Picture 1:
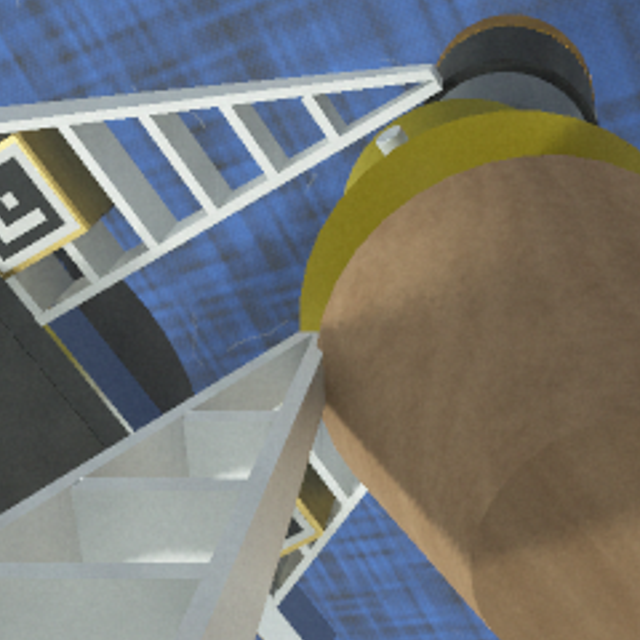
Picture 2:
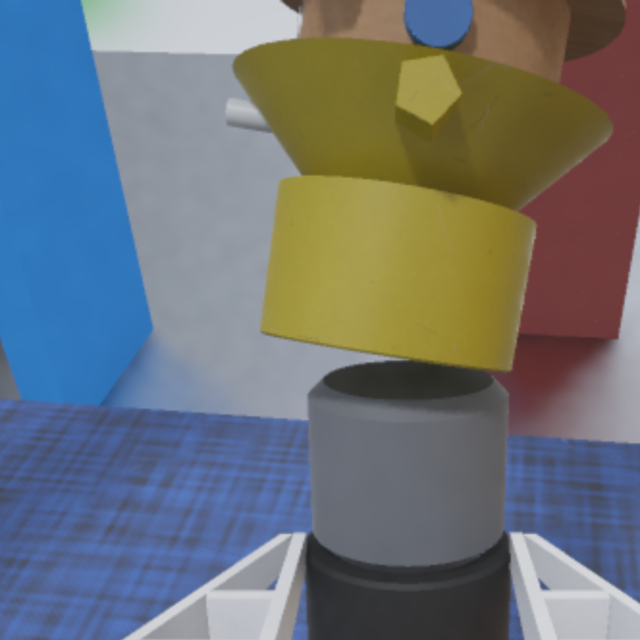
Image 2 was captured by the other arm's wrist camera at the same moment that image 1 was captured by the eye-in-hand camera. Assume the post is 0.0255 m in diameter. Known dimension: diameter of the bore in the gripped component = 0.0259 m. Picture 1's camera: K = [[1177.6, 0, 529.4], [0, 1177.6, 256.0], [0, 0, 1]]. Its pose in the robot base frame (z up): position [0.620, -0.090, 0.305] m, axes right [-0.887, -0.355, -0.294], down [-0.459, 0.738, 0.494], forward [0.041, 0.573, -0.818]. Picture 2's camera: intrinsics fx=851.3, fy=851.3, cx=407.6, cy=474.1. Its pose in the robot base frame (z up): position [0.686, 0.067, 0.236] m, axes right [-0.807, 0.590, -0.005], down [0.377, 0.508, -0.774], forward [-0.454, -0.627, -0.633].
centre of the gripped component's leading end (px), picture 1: [461, 212]
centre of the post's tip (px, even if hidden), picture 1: [502, 202]
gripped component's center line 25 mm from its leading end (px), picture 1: [501, 296]
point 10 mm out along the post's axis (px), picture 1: [500, 228]
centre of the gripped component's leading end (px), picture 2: [386, 352]
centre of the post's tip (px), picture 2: [408, 378]
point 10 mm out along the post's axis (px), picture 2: [408, 298]
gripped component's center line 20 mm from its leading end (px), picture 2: [412, 180]
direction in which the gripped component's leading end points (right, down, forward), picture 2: [-0.16, 0.97, 0.16]
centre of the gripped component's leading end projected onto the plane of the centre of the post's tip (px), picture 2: [386, 386]
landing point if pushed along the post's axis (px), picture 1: [463, 201]
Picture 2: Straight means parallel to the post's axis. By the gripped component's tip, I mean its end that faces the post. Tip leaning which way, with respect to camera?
Toward the camera.
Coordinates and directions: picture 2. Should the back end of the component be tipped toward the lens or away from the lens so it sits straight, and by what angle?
Toward the lens, 10°
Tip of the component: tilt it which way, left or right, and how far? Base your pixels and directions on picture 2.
9° to the right
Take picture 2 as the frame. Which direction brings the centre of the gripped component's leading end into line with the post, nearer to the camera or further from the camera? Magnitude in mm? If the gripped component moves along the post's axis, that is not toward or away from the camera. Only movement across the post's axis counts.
further, 4.4 mm
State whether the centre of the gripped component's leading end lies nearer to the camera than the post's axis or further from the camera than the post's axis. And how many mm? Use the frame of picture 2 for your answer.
nearer, 4.4 mm
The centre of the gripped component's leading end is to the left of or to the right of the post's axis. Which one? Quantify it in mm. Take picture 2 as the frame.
left, 2.7 mm
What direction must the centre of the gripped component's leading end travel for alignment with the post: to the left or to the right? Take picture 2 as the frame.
right
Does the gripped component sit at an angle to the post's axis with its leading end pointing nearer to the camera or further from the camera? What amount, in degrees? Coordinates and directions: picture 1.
nearer, 1 deg
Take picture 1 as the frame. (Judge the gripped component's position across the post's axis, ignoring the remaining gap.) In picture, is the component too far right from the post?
No
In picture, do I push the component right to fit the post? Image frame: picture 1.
Yes
